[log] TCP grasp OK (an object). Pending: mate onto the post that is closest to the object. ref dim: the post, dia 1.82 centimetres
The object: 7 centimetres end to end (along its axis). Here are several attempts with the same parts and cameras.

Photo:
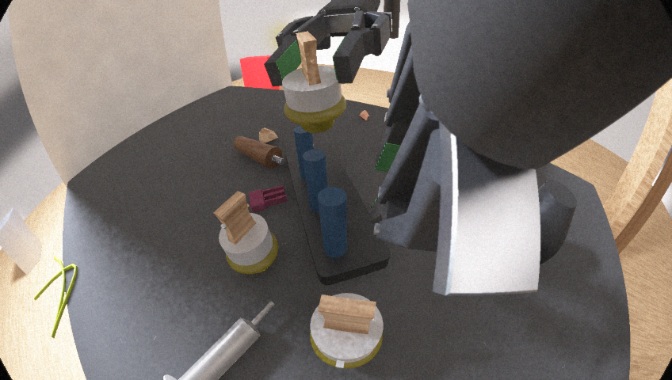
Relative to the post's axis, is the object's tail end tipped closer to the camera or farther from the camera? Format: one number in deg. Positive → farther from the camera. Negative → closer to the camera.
-13
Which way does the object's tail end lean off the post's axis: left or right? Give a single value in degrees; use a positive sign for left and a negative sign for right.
3
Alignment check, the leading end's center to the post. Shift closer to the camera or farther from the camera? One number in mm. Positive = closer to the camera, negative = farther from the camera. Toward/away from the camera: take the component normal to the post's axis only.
10.7
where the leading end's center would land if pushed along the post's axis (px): (319, 147)
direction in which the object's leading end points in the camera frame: [0.06, 0.59, 0.80]
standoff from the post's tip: 23.0 mm

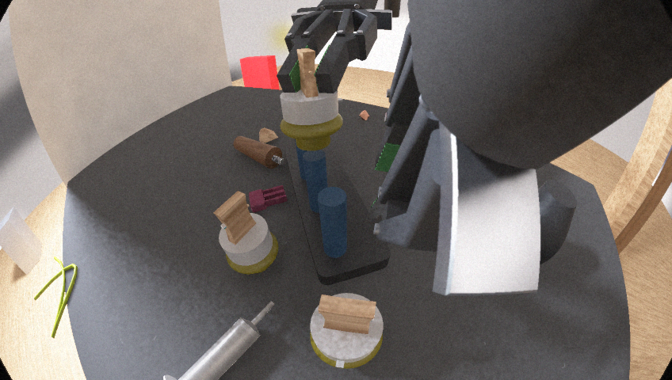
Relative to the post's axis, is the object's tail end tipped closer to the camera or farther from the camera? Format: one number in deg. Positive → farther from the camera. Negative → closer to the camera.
0
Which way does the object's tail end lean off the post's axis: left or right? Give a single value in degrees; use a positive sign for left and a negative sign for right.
0
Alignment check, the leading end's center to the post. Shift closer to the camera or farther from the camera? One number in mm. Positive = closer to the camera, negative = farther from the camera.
0.1
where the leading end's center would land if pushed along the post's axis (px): (314, 154)
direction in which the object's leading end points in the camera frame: [0.03, 0.76, 0.65]
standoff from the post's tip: 11.5 mm

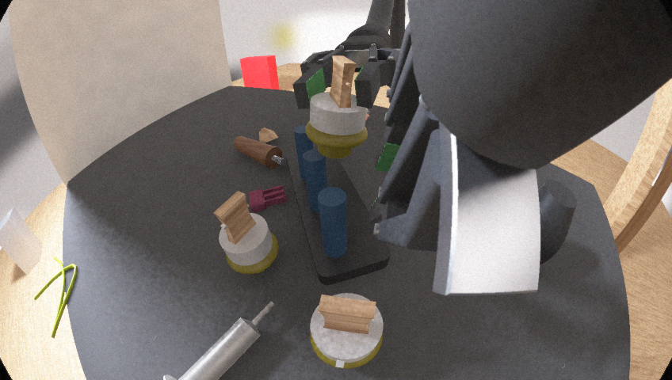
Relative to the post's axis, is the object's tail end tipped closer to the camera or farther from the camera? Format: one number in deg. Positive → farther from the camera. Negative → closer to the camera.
-3
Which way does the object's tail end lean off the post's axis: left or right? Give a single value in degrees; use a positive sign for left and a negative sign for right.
-7
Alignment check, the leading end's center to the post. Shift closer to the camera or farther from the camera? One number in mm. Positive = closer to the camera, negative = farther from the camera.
-1.7
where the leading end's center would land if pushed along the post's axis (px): (334, 154)
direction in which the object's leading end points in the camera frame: [-0.09, 0.73, 0.68]
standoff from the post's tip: 4.9 mm

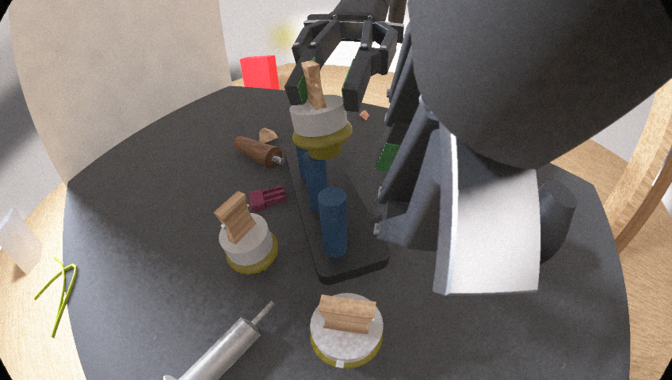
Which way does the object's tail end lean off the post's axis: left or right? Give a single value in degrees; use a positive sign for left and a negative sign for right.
6
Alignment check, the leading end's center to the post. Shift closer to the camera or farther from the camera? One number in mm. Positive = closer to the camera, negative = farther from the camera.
1.2
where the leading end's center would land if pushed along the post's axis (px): (325, 153)
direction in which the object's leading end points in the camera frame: [0.13, 0.75, 0.65]
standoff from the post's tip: 2.2 mm

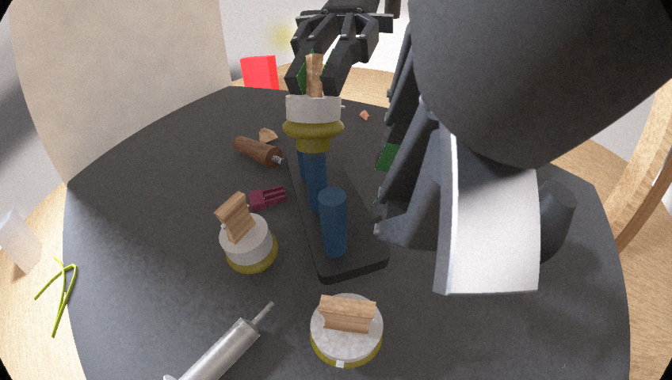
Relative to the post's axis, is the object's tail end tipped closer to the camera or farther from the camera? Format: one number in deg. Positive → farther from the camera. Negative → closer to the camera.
10
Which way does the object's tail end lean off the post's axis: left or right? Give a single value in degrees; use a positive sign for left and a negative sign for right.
-5
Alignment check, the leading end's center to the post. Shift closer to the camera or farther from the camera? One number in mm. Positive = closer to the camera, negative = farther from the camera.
-1.9
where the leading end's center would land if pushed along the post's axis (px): (314, 156)
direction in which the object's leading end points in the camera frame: [-0.04, 0.87, 0.50]
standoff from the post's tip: 8.0 mm

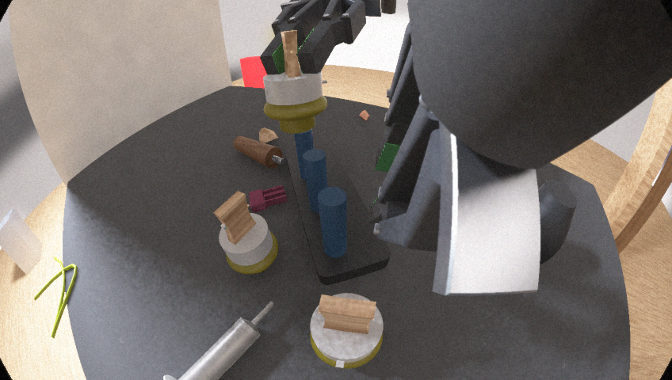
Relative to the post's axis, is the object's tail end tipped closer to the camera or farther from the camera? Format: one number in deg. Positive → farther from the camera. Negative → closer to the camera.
0
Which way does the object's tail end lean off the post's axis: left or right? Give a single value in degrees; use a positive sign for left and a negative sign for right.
0
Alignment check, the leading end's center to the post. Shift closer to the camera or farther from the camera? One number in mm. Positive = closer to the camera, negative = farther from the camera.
3.7
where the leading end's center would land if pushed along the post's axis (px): (301, 154)
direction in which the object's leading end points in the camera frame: [0.02, 0.76, 0.65]
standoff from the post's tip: 25.5 mm

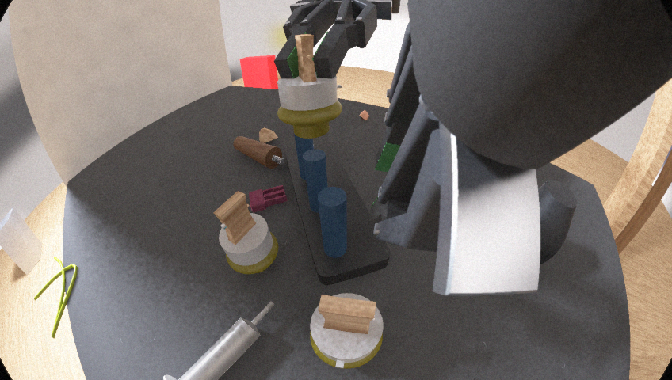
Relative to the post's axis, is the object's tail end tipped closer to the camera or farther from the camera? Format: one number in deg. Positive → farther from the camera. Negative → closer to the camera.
0
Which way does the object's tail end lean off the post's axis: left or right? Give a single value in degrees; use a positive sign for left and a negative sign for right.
0
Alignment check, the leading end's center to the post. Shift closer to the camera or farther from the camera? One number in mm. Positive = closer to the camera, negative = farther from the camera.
0.0
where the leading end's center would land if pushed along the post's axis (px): (314, 155)
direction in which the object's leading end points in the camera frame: [0.03, 0.76, 0.65]
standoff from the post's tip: 21.9 mm

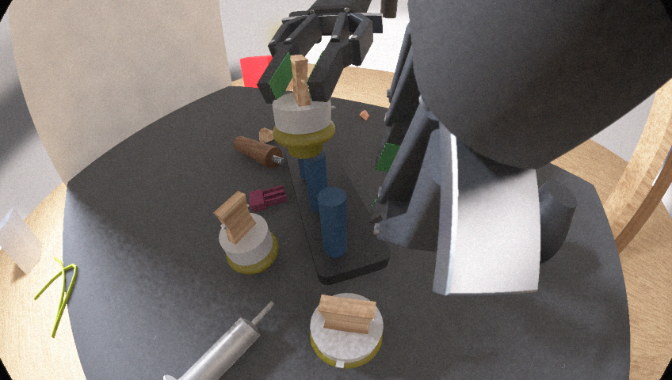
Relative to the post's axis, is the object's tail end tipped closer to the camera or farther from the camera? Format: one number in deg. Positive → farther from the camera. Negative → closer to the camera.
-1
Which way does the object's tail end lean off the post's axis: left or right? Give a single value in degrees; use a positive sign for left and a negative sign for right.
-1
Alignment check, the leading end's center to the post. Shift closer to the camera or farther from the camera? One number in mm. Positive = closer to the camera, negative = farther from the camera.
-2.4
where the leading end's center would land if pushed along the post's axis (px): (306, 157)
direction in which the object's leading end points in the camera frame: [0.00, 0.75, 0.67]
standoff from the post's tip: 7.5 mm
